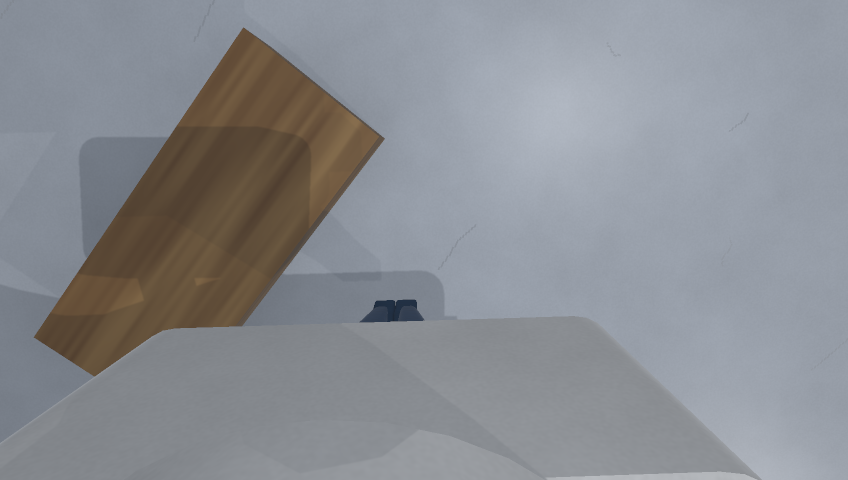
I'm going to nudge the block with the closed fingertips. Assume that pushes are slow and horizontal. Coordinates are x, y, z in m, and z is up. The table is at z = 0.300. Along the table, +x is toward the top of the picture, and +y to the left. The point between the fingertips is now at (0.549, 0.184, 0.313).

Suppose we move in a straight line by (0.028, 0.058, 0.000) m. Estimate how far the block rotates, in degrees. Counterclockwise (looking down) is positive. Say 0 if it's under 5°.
0
